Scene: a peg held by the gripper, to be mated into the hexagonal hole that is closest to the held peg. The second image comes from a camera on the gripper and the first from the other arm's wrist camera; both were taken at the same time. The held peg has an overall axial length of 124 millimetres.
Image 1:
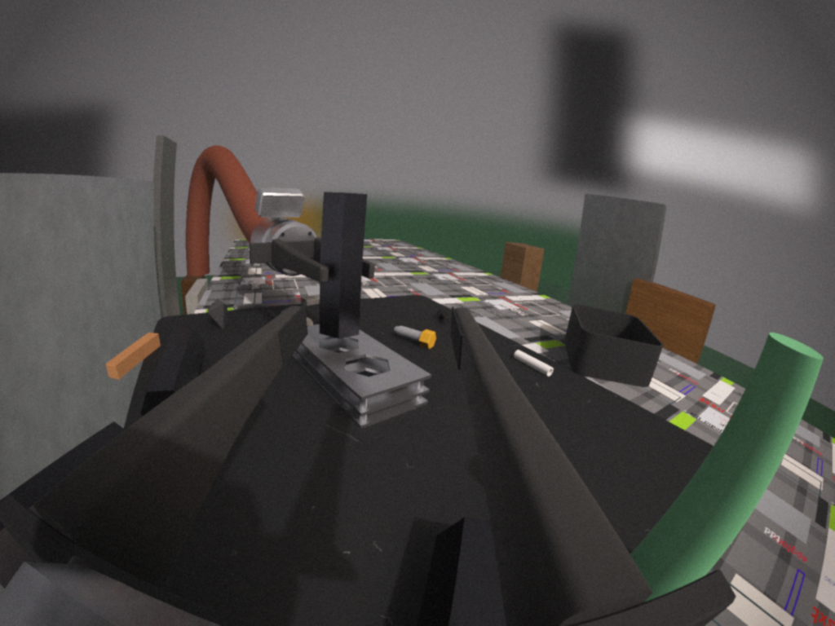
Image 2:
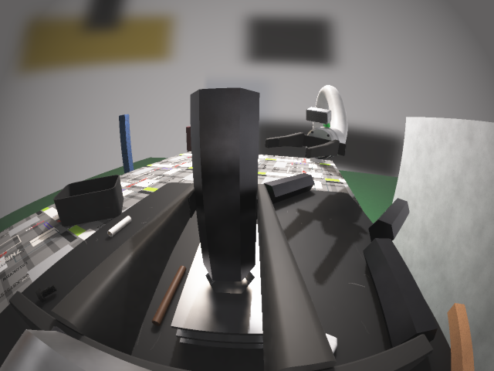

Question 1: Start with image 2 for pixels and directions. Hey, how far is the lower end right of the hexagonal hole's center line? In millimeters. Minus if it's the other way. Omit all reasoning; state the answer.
0
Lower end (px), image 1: [339, 330]
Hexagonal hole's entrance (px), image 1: [339, 343]
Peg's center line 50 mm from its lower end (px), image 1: [341, 277]
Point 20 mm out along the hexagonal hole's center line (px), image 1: [339, 323]
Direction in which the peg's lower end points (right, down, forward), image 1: [-0.09, 0.95, 0.31]
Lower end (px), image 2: [228, 265]
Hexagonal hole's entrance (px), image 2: [229, 276]
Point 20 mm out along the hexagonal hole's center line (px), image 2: [228, 258]
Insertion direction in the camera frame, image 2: [-0.01, 0.94, 0.33]
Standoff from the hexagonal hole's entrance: 13 mm
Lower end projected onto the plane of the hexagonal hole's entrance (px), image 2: [229, 276]
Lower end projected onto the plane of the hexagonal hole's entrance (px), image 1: [339, 343]

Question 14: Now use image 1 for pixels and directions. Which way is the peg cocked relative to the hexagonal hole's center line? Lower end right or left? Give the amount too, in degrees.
0 deg

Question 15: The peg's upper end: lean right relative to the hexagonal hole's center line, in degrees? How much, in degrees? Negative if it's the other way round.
0
